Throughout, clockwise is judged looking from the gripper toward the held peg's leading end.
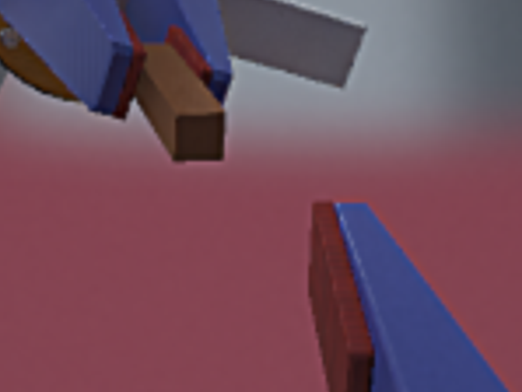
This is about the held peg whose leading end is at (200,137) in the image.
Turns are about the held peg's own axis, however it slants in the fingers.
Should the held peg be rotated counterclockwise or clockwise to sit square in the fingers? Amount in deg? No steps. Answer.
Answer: counterclockwise, 16 deg
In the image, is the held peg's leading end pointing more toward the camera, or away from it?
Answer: toward
